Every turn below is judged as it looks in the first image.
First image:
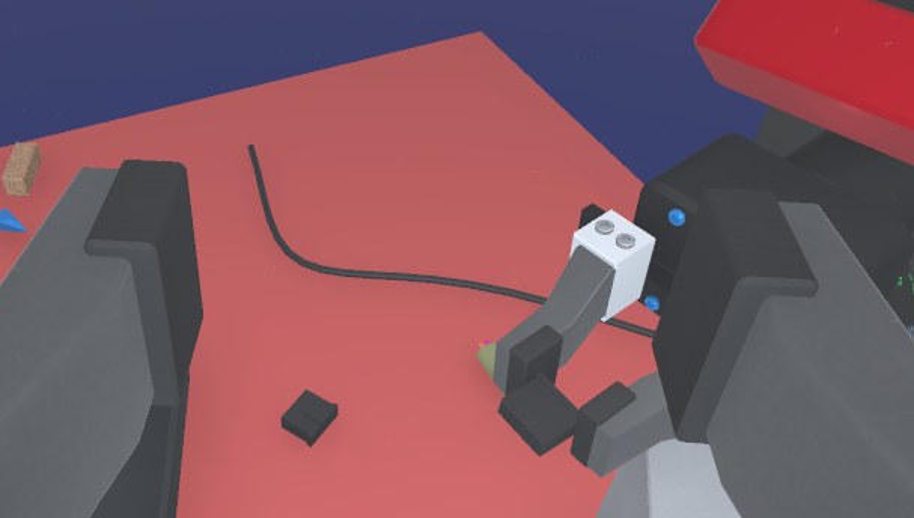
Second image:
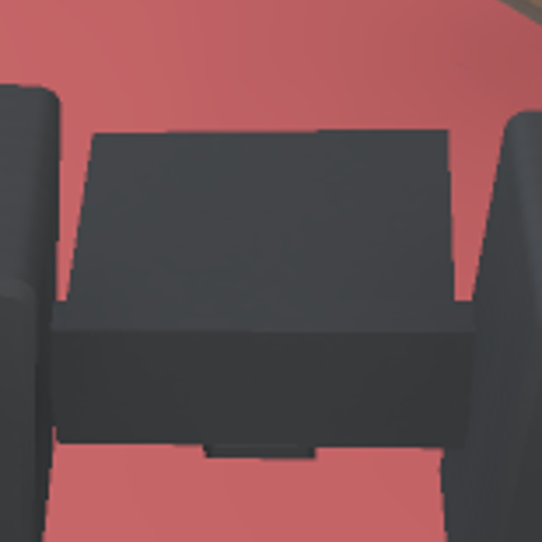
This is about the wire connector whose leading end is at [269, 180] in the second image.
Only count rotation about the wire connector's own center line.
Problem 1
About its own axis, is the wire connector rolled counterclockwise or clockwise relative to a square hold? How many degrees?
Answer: clockwise, 6°
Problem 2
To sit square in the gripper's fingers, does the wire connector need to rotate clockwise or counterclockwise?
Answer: counterclockwise
